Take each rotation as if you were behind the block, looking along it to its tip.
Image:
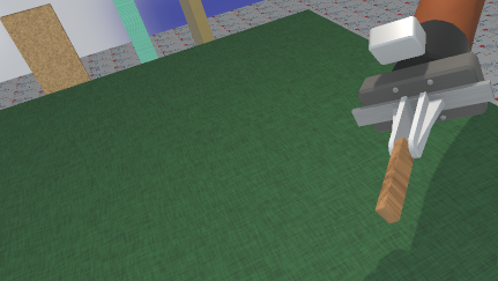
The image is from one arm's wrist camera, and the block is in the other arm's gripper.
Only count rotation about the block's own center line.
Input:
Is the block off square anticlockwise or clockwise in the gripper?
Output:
clockwise
